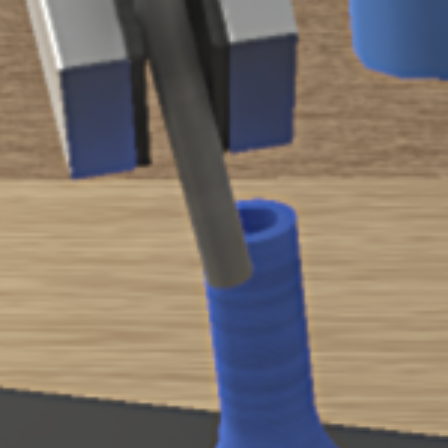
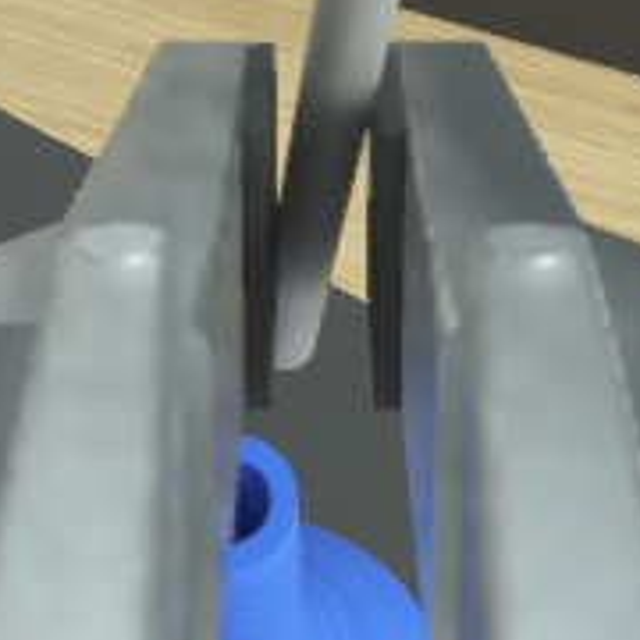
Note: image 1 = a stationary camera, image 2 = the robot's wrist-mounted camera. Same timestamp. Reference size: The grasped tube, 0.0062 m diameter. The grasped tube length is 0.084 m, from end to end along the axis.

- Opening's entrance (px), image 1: (247, 220)
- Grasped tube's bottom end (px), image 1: (229, 276)
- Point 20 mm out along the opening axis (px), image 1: (232, 88)
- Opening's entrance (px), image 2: (225, 500)
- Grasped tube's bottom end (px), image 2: (283, 342)
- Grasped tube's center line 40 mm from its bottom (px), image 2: (335, 97)
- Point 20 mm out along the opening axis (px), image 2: (214, 399)
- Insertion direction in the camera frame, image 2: [0.00, 0.65, 0.76]
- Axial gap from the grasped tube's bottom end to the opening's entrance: 1 mm
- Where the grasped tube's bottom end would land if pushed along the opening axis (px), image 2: (283, 345)
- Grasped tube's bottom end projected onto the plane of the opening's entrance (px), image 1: (230, 279)
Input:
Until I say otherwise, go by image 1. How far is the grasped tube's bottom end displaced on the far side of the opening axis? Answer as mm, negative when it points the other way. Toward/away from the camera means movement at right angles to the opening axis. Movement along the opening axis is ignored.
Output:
-17
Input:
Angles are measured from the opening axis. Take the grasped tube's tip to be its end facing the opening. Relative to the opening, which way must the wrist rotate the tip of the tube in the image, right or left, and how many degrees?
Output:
Left, 7 degrees
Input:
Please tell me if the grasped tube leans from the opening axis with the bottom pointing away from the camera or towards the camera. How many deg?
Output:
Away, 1°
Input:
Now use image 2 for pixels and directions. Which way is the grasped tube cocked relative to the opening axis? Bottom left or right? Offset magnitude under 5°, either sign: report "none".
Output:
Left
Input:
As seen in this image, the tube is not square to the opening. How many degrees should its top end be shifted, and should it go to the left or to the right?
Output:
7 degrees, to the left
